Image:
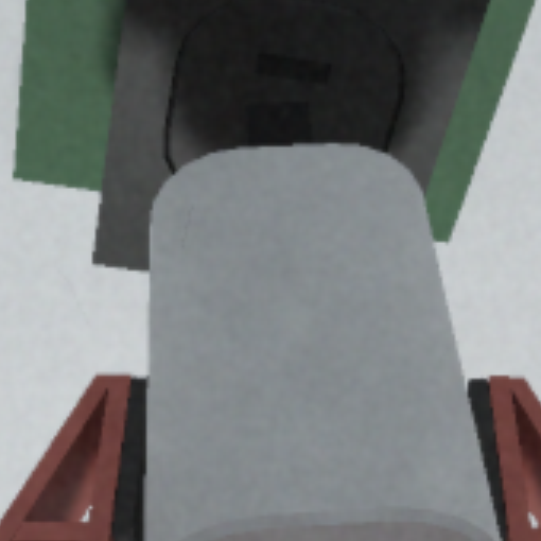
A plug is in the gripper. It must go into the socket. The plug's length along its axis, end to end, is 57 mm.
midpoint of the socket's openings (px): (282, 116)
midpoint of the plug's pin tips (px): (277, 156)
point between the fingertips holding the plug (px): (309, 411)
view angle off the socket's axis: 38°
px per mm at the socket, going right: 9.5
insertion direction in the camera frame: [0.02, -0.64, 0.77]
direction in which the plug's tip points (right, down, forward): [-0.06, -0.61, 0.79]
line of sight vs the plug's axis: 38°
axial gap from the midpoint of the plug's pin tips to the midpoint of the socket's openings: 4.0 mm
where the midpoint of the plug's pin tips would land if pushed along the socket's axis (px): (278, 132)
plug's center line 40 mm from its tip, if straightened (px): (267, 471)
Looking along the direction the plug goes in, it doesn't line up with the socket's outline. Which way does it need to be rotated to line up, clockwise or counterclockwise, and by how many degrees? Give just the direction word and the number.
clockwise 11
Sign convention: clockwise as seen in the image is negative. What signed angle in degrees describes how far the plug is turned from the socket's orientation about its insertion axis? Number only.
11
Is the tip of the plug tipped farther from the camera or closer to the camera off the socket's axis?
farther
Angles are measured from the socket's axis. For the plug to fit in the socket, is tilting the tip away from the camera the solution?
No
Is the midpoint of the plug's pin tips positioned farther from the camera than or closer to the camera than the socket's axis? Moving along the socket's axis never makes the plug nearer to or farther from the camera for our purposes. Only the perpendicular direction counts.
farther
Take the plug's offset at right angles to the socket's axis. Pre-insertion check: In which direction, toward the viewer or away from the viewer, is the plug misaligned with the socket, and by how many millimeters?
Away from the viewer, 2.1 mm
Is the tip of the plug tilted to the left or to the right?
The tip is tilted to the left.
